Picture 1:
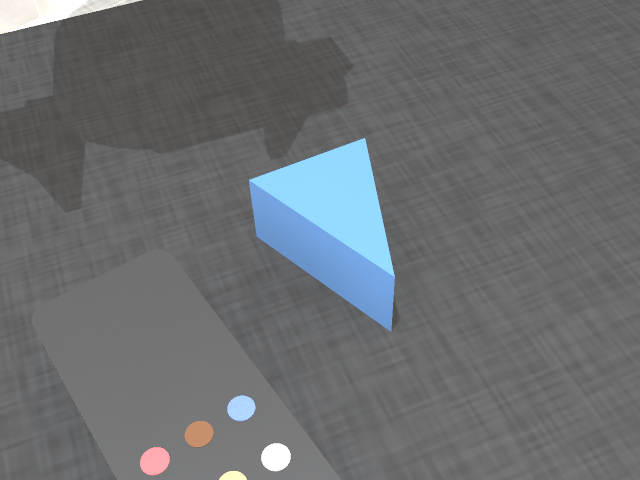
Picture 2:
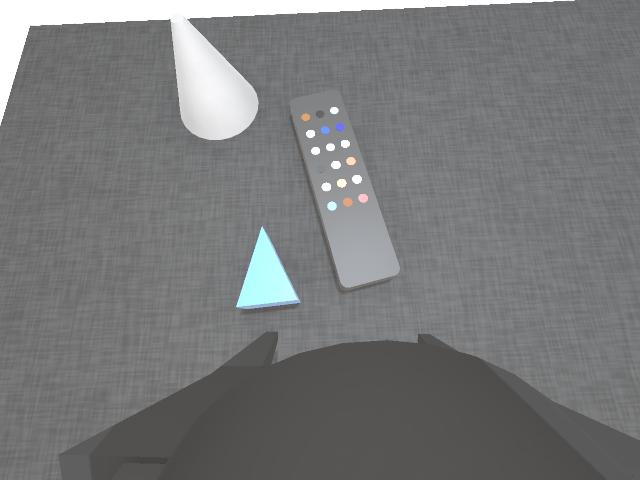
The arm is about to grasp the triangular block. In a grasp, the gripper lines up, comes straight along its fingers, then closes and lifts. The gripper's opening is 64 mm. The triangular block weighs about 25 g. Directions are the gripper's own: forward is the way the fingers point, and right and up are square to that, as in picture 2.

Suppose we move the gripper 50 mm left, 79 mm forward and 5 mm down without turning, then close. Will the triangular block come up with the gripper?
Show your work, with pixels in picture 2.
Open fingertips: [226, 289] and [314, 290]
Their height above the table: 6 mm
Way in: clear.
The fingers overlap it by 23 mm from their tips.
Width at the pads: 39 mm
Once gripped, the pads press on it head-on.
Weight: about 25 g
Center of mass: [268, 279]
The pads can hold that.
Answer: Yes.

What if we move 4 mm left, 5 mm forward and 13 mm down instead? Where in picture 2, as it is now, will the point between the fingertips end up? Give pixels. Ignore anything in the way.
[337, 355]

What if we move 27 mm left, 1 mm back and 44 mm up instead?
[286, 241]

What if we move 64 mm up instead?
[350, 196]

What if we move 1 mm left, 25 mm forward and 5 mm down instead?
[342, 323]

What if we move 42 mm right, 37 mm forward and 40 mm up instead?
[419, 238]

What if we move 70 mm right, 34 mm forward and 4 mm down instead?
[466, 315]

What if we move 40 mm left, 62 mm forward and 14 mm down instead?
[280, 311]

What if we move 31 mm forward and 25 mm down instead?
[343, 352]
